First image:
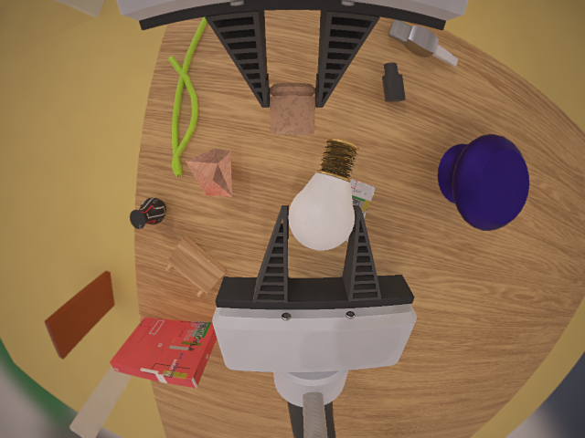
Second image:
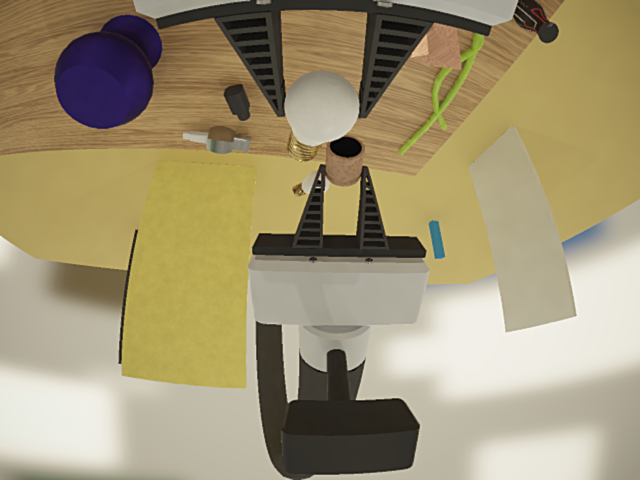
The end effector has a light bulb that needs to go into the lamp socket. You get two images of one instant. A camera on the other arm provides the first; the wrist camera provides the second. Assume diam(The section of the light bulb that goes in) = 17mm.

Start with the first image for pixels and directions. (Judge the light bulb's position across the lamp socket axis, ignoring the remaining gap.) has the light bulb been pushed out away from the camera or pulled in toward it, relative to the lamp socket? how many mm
pulled in toward the camera, 4.5 mm

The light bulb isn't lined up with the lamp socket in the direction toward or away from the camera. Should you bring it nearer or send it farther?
Farther

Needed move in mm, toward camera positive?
-4.5 mm

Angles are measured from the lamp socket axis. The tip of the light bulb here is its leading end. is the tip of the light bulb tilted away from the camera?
yes

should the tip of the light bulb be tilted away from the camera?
no

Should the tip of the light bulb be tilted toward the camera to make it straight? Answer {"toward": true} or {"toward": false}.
{"toward": true}

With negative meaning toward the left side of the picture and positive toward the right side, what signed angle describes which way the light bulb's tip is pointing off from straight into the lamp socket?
+15°

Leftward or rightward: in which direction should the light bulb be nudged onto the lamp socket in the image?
Leftward

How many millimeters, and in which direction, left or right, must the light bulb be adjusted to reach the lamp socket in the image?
24.4 mm, left

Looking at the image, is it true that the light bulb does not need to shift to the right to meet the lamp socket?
Yes
